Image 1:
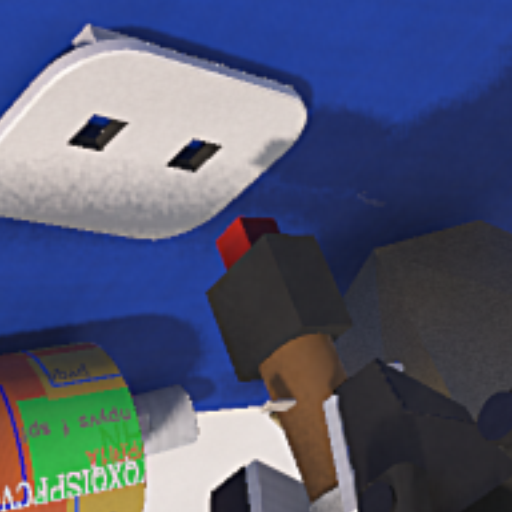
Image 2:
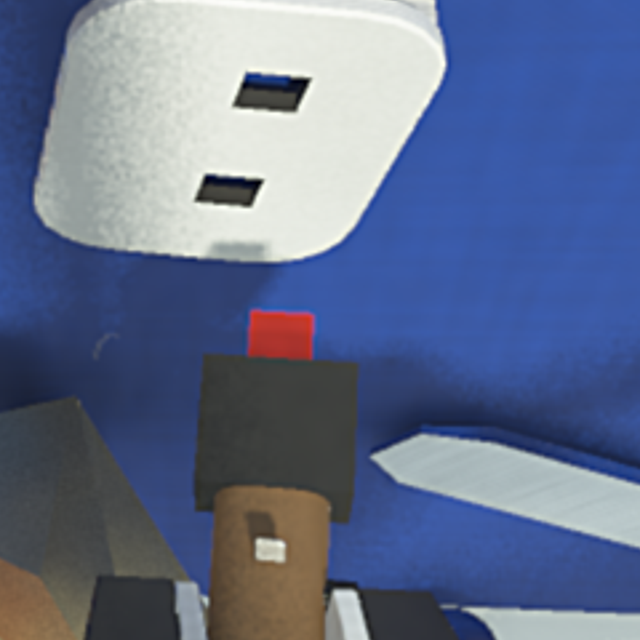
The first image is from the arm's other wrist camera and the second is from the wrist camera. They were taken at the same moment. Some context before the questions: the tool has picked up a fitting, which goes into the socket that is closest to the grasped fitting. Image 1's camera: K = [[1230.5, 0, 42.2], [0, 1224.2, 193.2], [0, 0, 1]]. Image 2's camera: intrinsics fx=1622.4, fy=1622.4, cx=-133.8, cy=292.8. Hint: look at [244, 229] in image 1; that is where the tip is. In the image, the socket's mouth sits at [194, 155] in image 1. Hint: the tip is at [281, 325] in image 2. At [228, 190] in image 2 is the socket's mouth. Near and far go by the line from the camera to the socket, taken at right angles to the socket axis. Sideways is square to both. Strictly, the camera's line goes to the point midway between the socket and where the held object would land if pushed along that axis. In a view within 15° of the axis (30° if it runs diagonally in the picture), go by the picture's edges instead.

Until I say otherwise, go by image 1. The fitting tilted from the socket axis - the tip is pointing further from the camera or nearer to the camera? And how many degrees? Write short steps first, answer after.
If it were straight, the fitting would be seen about 63° from end-on
It's seen about 64° from end-on
Its back end leans 64 - 63 = 1° further from the camera, so its tip points nearer to the camera
=> Nearer, 1°

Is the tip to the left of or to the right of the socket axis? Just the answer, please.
Right

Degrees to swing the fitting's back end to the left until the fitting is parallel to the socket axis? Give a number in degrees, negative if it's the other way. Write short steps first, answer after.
Tip at [244, 229]
20 mm back along its center line: [303, 374]
If it were straight, that would be at [312, 369]
The difference has a component of 10.6 px to the left
At about 8.83 px/mm, that's 10.6 / 8.83 = 1.2 mm
Its back end leans asin(1.2 / 20) = 3° that way, so its tip points to the right
=> -3

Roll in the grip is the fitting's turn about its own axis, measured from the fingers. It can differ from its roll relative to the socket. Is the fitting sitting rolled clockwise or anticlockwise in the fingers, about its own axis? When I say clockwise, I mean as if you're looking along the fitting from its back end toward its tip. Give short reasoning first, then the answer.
Across its tip, its midline runs from [226, 228] to [262, 229]
Square in the fingers, that would run from [229, 226] to [259, 232]
So it's rolled about 12° anticlockwise
=> Anticlockwise

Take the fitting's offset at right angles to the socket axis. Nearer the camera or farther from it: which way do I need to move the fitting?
Farther from it.

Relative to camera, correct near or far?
Far
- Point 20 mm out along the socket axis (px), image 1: [252, 278]
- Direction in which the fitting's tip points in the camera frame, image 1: [-0.25, -0.82, 0.51]
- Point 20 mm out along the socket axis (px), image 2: [228, 377]
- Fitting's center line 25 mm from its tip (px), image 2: [267, 586]
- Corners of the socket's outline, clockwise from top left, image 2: [204, 172], [265, 178], [251, 208], [192, 202]
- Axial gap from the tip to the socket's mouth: 15.8 mm
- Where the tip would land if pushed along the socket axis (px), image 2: [279, 177]
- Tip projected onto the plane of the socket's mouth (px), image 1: [197, 131]

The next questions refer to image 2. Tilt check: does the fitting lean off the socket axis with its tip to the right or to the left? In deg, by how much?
Right, 3°

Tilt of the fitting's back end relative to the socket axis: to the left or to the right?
Left
